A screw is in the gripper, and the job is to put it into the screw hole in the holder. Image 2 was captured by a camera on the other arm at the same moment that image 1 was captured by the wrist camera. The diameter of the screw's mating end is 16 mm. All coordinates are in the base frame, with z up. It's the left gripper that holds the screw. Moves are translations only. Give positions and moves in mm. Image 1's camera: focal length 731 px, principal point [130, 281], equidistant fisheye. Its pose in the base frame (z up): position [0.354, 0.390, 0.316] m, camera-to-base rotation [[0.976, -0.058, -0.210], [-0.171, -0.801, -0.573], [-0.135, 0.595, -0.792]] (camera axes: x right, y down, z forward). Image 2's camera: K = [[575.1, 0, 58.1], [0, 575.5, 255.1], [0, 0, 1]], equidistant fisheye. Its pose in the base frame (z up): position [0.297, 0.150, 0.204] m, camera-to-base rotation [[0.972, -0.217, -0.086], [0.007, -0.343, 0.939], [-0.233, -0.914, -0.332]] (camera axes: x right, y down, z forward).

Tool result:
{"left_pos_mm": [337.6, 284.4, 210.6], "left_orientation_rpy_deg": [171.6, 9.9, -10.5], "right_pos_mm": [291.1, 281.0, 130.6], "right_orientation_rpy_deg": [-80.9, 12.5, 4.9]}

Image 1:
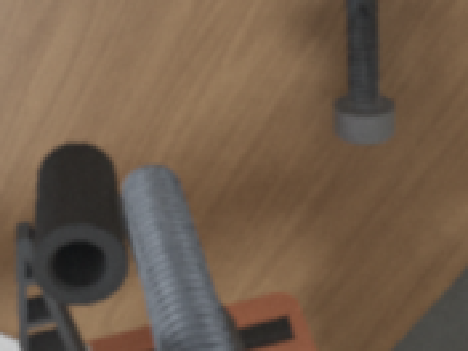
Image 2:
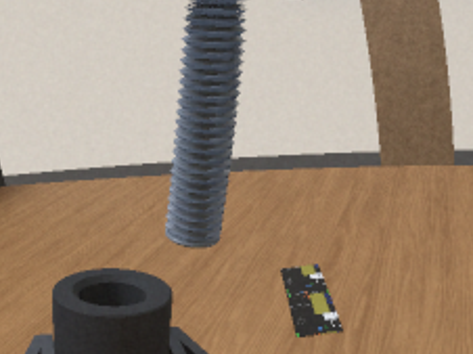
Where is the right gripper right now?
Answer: [291.1, 281.0, 130.6]

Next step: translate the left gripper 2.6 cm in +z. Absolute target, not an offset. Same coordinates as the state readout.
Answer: [337.6, 284.4, 236.6]

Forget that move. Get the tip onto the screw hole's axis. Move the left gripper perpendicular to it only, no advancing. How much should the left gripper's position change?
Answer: [-23.5, -24.0, 5.4]
